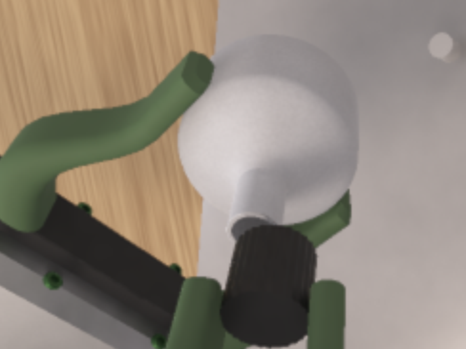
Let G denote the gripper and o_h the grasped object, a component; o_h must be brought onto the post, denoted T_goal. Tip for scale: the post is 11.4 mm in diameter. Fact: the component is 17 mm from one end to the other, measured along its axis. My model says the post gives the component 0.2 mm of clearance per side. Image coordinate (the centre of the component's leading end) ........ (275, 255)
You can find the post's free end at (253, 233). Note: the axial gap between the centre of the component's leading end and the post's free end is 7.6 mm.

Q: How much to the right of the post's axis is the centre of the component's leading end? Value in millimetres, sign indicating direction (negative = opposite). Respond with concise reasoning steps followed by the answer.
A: Leading end at (275, 255), post at (253, 233)
Gap along the axis ≈ 7.6 mm
Pushed straight on, it lands at (279, 228)
Its miss has a component of 24.7 px to the right
Scale that way ≈ 4.85 px/mm
Offset = 24.7 / 4.85 = 5.1 mm
Answer: +5.1
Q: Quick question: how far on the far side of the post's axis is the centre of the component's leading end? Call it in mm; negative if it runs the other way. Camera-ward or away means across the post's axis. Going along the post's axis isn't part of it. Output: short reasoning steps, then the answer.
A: Leading end at (275, 255), post at (253, 233)
Gap along the axis ≈ 7.6 mm
Pushed straight on, it lands at (279, 228)
Its miss has a component of 8.7 px nearer to the camera
Scale that way ≈ 3.49 px/mm
Offset = 8.7 / 3.49 = 2.5 mm
Answer: -2.5
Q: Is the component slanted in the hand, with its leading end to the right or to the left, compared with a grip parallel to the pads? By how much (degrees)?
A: Right, 1 deg
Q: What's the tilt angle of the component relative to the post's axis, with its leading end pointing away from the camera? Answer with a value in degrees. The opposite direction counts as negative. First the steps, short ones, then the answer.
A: If it were straight, the component would be seen about 46° from end-on
It's seen about 46° from end-on
Its back end leans 46 - 46 = 0°
Answer: 0
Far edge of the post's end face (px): (251, 252)
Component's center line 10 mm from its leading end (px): (269, 293)
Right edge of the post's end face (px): (280, 237)
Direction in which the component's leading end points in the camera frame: [0.08, -0.72, 0.69]
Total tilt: 1 deg
